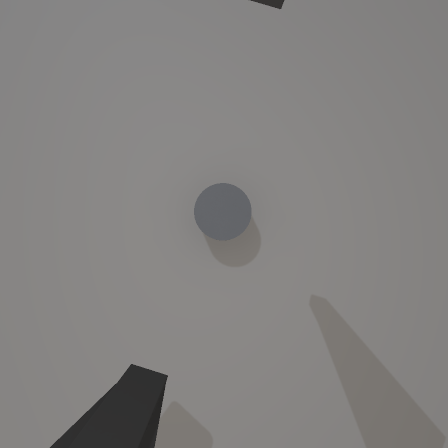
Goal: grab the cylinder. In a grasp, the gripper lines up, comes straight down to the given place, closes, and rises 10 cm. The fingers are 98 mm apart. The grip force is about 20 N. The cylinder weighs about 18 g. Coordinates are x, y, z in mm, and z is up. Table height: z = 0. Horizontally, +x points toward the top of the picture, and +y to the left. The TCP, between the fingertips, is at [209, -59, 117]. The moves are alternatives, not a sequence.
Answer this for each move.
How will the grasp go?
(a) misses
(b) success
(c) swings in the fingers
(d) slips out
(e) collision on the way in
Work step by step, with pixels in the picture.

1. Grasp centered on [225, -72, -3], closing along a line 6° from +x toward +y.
Open fingertips: [229, 127] and [244, 265]
Their height above the table: -3 mm
Way in: a finger hits the table at [235, 124].
Answer: e

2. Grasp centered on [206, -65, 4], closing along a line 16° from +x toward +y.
Open fingertips: [207, 152] and [247, 293]
Their height above the table: 4 mm
Way in: clear.
The fingers overlap it by 16 mm from their tips.
Width at the pads: 34 mm
Once gripped, the pads press on it head-on.
Weight: about 18 g
Center of mass: [222, 213], 1 mm horizontally from the middle of where it's gripped
The pads can hold that.
Answer: b

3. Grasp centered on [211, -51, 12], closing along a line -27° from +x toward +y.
Open fingertips: [169, 282] and [239, 146]
Their height above the table: 12 mm
Way in: clear.
The fingers overlap it by 8 mm from their tips.
Width at the pads: 32 mm
Once gripped, the pads press on it about 25° from head-on.
Weight: about 18 g
Center of mass: [222, 213], 10 mm horizontally from the middle of where it's gripped
The pads can hold that.
Answer: b
